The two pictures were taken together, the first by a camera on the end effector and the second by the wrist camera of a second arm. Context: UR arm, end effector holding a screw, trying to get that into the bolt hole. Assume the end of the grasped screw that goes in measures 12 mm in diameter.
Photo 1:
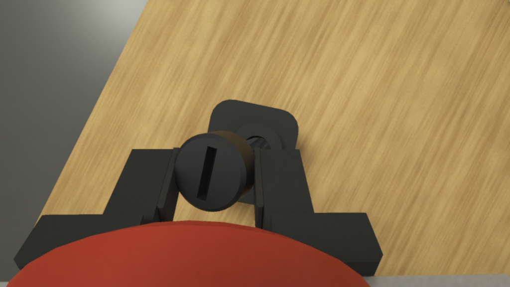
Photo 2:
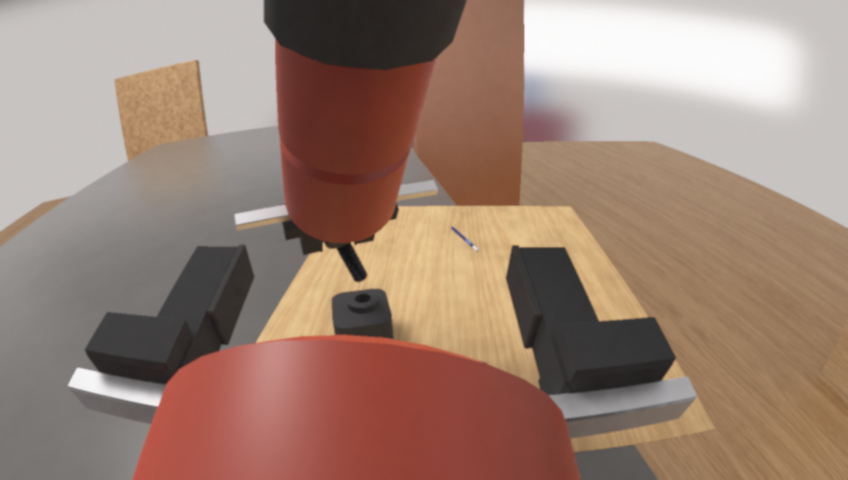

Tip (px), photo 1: (258, 150)
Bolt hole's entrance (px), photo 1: (255, 149)
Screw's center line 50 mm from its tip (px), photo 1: (208, 173)
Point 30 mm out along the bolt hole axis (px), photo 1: (258, 152)
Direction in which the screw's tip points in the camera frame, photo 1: [0.30, -0.11, 0.95]
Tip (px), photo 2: (360, 277)
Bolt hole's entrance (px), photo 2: (362, 298)
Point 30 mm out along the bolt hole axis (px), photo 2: (358, 264)
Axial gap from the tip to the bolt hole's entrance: 18.8 mm
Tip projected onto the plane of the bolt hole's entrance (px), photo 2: (363, 297)
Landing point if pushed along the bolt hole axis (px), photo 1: (257, 148)
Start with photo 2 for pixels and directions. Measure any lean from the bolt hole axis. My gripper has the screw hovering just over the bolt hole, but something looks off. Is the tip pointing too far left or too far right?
Too far right.
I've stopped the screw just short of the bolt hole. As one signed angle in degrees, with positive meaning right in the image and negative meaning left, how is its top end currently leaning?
-18°
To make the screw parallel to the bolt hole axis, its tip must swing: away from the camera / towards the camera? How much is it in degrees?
Towards, 9 deg
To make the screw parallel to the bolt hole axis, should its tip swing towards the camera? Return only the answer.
Yes
